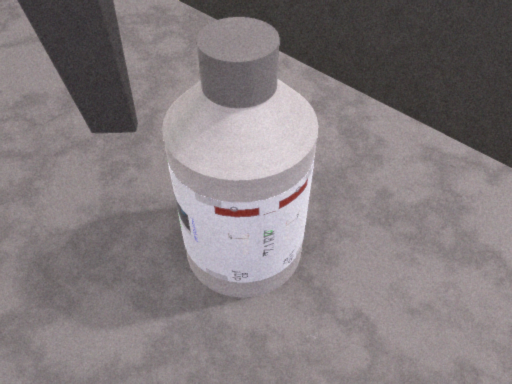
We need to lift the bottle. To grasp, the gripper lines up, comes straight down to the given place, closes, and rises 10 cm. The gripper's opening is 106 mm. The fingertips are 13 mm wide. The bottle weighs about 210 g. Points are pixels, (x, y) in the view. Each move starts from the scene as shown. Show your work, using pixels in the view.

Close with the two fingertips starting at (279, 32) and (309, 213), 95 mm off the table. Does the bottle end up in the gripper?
Way in: clear.
The fingers overlap it by 28 mm from their tips.
They meet a corner or a slope.
That's too steep for friction to hold.
Answer: No.

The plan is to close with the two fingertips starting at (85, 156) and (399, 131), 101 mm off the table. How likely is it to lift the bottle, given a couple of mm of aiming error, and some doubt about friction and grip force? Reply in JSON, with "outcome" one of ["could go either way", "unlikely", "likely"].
Way in: clear.
Between the pads: nothing. They close 5 mm to the side of it.
Answer: {"outcome": "unlikely"}
